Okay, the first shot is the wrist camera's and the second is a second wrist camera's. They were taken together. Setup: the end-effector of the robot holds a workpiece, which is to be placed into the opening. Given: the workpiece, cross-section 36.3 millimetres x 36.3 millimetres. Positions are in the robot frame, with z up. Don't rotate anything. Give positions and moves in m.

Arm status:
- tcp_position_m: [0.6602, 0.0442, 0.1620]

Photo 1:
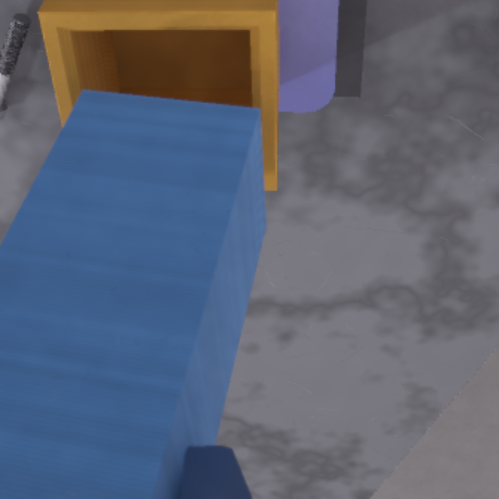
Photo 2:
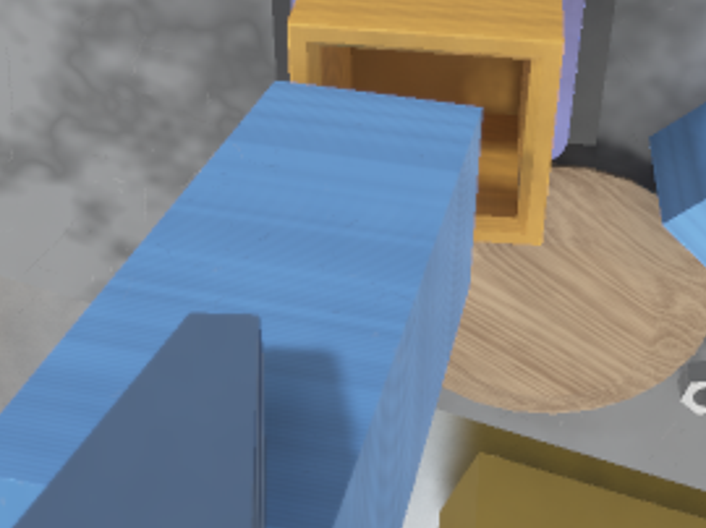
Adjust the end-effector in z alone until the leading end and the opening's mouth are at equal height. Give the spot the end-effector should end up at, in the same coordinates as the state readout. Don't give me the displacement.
[0.6602, 0.0442, 0.1534]
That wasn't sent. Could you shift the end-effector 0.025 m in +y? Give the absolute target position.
[0.6602, 0.0692, 0.1620]
